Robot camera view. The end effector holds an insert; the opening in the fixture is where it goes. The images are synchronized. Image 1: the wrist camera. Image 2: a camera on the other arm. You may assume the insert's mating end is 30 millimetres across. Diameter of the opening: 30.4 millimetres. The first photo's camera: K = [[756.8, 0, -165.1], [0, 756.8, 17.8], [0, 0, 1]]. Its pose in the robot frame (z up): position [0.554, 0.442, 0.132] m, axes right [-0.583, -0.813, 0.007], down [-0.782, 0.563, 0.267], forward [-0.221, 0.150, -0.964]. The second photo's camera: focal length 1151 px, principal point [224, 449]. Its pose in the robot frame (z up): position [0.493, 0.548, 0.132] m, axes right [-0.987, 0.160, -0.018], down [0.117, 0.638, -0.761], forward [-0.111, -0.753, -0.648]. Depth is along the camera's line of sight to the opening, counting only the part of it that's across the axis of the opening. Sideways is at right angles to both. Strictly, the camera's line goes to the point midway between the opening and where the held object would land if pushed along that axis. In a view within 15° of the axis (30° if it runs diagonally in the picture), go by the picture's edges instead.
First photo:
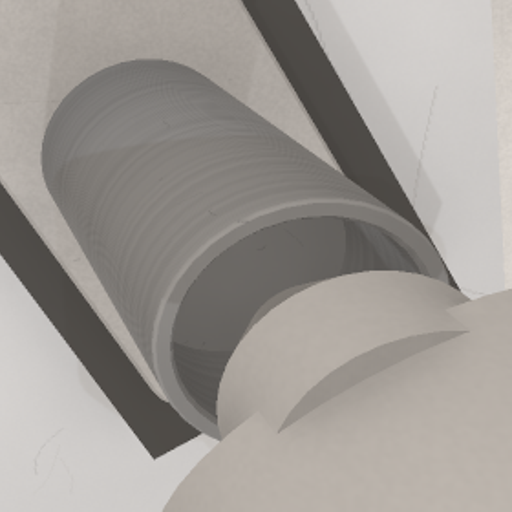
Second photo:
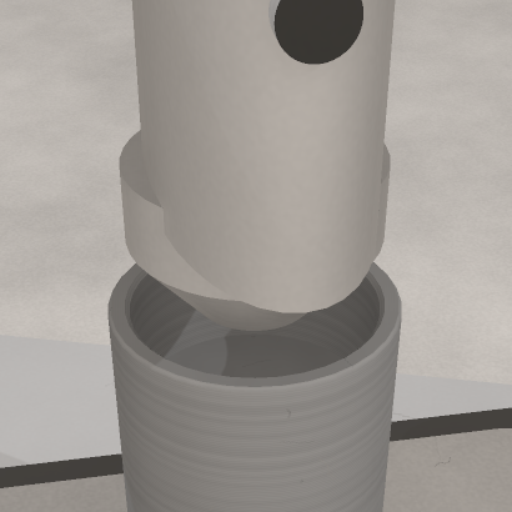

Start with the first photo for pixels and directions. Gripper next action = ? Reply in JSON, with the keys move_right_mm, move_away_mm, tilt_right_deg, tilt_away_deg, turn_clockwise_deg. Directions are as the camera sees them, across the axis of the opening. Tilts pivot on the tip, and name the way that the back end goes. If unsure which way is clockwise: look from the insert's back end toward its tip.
{"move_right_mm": -0.1, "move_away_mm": 0.0, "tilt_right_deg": 0, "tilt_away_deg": 0, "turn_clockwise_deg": 0}
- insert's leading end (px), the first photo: [304, 334]
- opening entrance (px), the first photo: [302, 333]
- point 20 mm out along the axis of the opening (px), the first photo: [431, 476]
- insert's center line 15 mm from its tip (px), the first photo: [395, 434]
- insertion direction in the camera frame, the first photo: [-0.01, -0.27, 0.96]
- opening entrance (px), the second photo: [254, 300]
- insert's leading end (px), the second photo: [254, 298]
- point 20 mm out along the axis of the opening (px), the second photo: [254, 146]
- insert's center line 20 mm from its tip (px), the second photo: [254, 144]
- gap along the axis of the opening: 0 mm
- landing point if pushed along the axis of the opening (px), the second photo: [254, 299]
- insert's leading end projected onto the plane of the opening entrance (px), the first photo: [303, 333]
